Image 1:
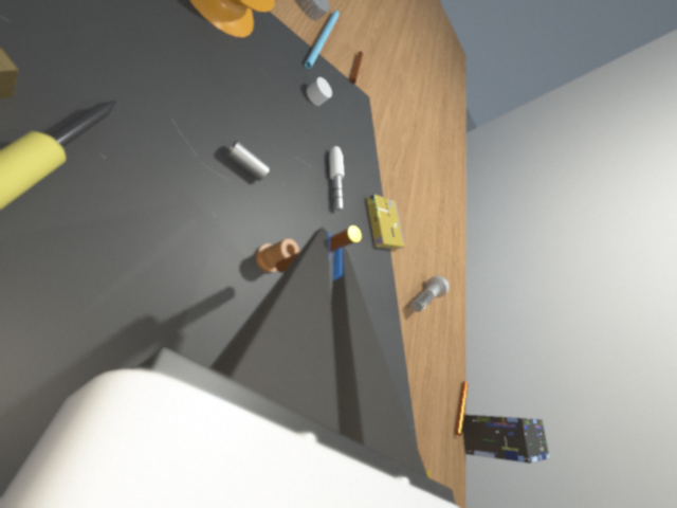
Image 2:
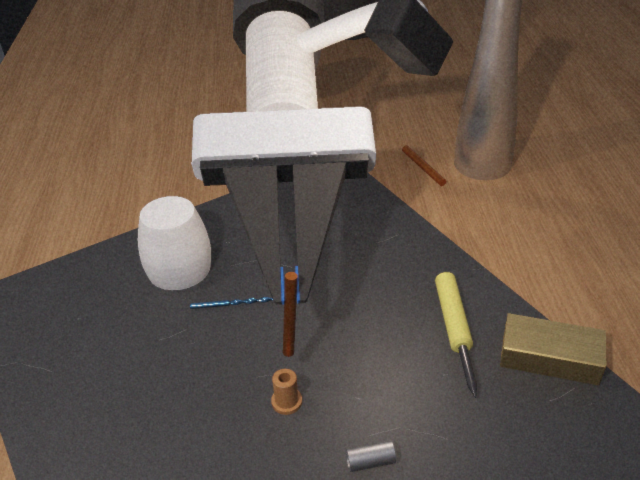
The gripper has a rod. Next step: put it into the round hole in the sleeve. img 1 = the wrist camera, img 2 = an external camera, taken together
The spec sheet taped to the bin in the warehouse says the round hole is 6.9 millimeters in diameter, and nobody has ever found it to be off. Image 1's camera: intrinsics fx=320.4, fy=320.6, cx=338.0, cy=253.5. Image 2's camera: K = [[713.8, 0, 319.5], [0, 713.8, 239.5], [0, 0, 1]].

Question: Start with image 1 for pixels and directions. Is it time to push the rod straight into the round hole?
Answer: No. Tilt the rod's rear end 3 degrees down in the image and 5 degrees away from the camera, pivoting on its tip. Move the rod 7.0 mm up in the image and 14.1 mm away from the camera. Then guide it straight in.
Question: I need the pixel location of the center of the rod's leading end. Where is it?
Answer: (280, 266)
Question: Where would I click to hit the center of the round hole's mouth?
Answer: (290, 249)
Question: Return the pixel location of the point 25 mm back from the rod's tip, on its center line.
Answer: (308, 254)
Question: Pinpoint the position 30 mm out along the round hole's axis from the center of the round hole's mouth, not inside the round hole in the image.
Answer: (328, 234)
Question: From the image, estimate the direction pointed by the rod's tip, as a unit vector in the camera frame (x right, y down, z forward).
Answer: [-0.66, 0.27, 0.70]
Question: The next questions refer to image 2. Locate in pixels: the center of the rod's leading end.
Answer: (288, 352)
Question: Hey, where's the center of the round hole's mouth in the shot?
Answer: (284, 377)
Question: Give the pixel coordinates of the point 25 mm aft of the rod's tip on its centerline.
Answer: (289, 320)
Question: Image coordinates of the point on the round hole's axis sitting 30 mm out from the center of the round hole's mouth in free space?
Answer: (280, 340)
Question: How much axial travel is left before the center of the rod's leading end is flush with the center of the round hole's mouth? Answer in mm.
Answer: 2.8 mm
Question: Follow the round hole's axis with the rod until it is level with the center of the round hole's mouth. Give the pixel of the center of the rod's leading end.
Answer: (288, 355)
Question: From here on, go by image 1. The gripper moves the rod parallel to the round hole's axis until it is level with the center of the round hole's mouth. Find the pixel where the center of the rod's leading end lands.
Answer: (277, 268)
